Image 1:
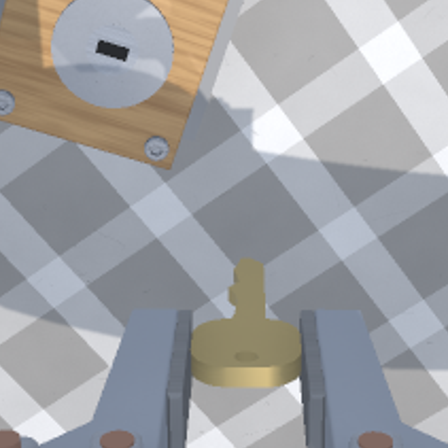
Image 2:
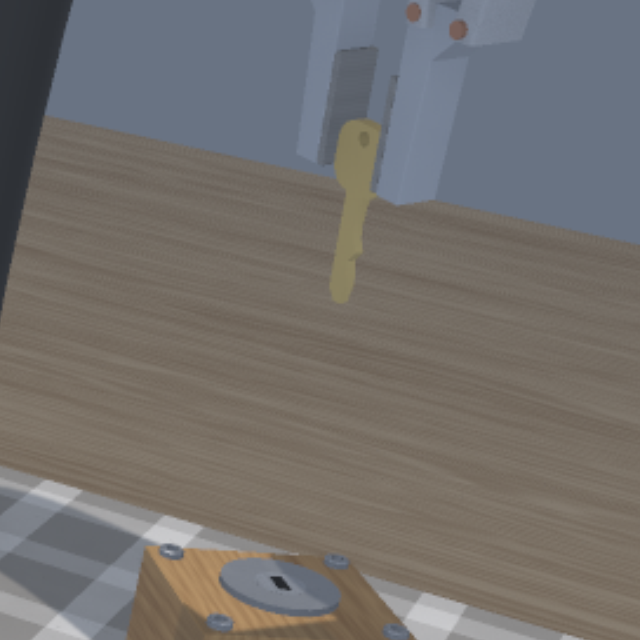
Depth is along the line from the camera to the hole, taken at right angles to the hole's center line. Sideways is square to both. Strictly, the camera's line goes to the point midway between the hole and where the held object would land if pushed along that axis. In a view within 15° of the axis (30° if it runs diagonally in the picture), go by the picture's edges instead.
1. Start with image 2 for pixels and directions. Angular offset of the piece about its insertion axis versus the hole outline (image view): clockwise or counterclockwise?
counterclockwise

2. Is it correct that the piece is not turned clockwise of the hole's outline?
Yes

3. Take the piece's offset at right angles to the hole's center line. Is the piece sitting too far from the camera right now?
Yes

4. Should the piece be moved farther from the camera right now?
No

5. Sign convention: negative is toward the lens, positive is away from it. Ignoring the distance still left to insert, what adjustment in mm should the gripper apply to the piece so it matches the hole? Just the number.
-40

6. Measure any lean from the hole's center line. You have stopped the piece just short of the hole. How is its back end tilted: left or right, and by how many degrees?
Left, 2.3°

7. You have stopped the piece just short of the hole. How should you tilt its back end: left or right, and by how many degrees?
Right, 2.3°

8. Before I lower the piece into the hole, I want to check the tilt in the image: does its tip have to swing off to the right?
No

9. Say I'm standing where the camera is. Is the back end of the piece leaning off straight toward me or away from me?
Toward
